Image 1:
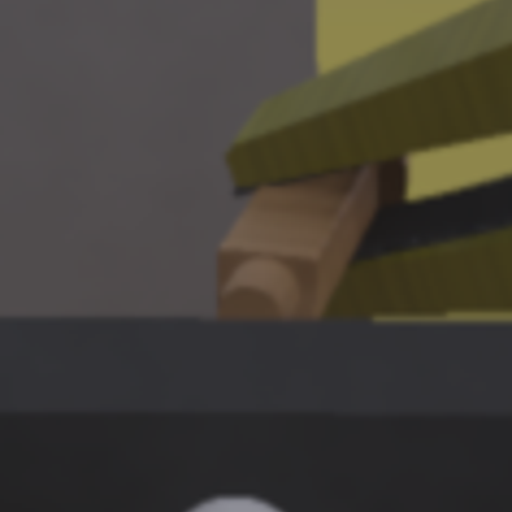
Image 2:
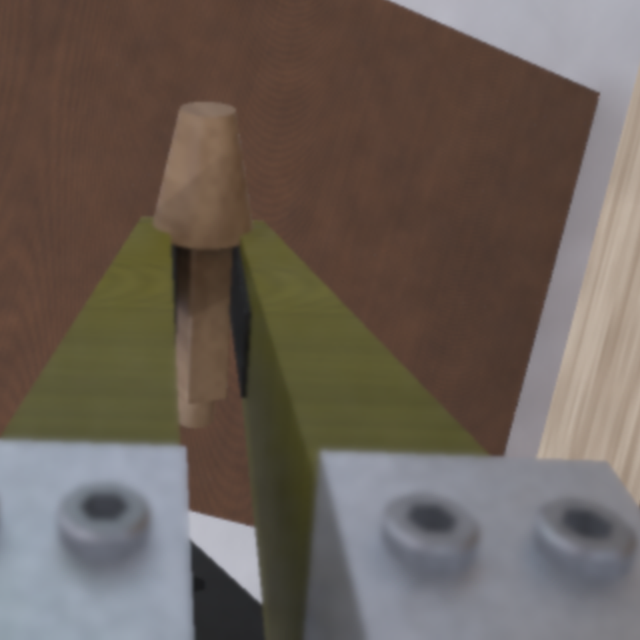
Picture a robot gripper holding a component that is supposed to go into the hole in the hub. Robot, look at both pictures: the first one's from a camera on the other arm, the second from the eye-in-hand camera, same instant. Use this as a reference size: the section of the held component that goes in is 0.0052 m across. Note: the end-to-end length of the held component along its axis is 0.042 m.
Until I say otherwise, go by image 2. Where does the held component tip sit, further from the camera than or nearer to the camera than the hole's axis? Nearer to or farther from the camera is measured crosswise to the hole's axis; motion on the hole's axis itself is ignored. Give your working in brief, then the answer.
Image 2: tip at (194, 418), hole at (186, 583)
Image 1: tip at (249, 316), hole at (225, 450)
Let g be the gap along the axis, d the offset away from image 2's camera, and s the offset to the right in image 2
s ≈ 0.1 mm
In image 2 it looks 20.4 mm out along the axis: 0.93 g + 0.37 d = 20.4
In image 1 it looks 2.5 mm across the axis (right is positive): -0.95 d + 0.32 s = 2.5
Solving: g = 23.0 mm, d = -2.6 mm
=> nearer
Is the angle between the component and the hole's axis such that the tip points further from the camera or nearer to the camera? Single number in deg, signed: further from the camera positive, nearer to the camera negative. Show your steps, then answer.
If it were straight, the component would be seen about 77° from end-on
It's seen about 58° from end-on
Its tail end leans 77 - 58 = 19° nearer to the camera, so its tip points further from the camera
=> 19
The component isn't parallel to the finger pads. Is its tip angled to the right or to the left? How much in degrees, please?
0 degrees
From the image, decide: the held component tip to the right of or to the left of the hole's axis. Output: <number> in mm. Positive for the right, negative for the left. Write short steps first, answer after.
Tip at (194, 418), hole at (186, 583)
Gap along the axis ≈ 22.9 mm
Pushed straight in, it lands at (186, 591)
Its miss has a component of 0.8 px to the right
Scale that way ≈ 7.49 px/mm
Offset = 0.8 / 7.49 = 0.1 mm
=> 0.1
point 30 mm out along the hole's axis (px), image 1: (213, 297)
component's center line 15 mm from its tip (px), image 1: (298, 233)
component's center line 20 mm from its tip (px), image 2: (200, 280)
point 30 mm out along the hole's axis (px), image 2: (196, 361)
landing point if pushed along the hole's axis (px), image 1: (264, 437)
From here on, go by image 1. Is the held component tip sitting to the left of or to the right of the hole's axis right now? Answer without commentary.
right
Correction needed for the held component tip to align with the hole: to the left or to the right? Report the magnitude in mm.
2.5 mm left
